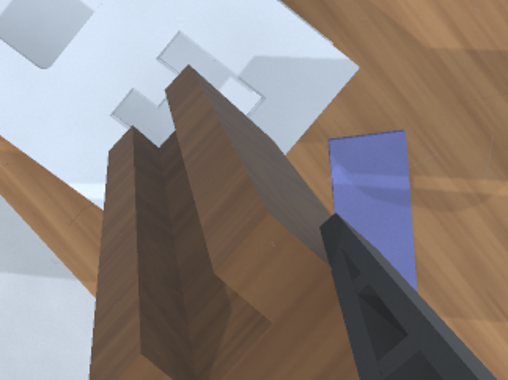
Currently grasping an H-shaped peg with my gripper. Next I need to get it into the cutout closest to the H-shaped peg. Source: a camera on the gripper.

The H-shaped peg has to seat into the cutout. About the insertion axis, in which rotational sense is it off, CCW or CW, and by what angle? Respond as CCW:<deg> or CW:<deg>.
CW:4

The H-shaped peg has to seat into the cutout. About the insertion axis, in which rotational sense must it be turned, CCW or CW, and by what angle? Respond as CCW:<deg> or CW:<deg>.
CCW:4

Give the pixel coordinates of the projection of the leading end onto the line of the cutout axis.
(190, 131)

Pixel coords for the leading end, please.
(191, 145)

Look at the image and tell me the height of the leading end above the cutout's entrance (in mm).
25.6

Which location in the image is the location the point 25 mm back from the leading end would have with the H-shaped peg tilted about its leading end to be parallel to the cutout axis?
(194, 176)

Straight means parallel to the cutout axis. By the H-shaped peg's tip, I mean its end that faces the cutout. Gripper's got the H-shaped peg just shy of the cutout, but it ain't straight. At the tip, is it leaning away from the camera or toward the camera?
Away

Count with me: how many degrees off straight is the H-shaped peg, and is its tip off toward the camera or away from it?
4 degrees, away from the camera.

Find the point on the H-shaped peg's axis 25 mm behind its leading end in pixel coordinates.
(200, 170)

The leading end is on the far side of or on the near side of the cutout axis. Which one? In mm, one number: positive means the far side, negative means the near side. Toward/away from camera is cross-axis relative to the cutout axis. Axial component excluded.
4.9

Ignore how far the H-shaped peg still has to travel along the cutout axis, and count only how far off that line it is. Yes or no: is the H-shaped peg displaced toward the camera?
No

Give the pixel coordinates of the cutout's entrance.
(188, 106)

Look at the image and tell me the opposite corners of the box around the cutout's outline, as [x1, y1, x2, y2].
[120, 35, 255, 175]

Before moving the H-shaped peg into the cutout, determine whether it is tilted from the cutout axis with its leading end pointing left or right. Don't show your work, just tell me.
left

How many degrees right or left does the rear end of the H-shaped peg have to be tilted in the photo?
4° left.

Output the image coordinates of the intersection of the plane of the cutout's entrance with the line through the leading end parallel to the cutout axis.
(189, 120)

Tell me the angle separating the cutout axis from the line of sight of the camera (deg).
17

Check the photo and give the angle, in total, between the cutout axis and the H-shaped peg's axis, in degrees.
6
